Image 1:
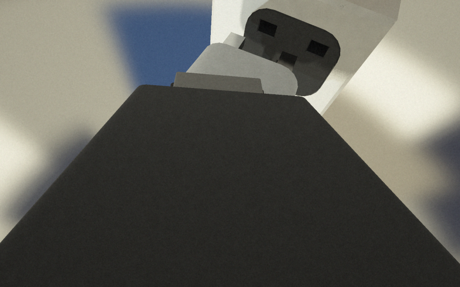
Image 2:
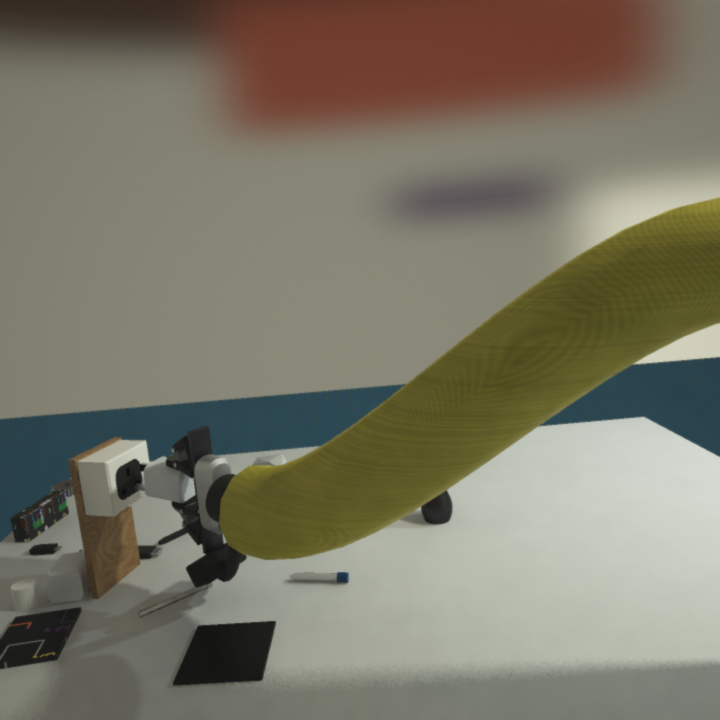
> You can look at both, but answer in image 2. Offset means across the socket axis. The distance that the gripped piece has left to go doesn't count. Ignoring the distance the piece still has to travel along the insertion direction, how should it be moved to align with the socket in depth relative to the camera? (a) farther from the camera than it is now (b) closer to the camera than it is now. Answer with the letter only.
b

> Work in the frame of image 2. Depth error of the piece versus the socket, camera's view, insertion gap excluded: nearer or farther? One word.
farther

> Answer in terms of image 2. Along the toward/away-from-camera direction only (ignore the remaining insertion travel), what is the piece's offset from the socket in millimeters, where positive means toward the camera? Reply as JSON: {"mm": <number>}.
{"mm": -7.0}

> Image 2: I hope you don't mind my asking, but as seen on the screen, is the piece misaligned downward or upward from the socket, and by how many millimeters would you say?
Upward, 6.2 mm

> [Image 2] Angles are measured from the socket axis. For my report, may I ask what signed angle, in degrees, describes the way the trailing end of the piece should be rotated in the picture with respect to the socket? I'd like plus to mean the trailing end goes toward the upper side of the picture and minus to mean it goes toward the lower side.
+6.9°

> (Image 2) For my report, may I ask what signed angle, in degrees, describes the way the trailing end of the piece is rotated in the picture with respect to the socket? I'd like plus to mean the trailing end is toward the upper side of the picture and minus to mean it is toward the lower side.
-6.9°
